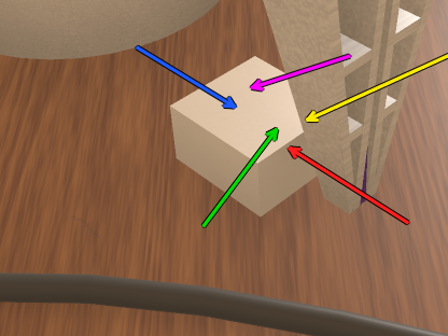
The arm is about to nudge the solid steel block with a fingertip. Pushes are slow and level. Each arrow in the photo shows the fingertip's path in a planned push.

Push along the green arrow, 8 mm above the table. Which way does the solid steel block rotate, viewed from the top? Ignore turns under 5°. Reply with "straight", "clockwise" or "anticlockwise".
anticlockwise
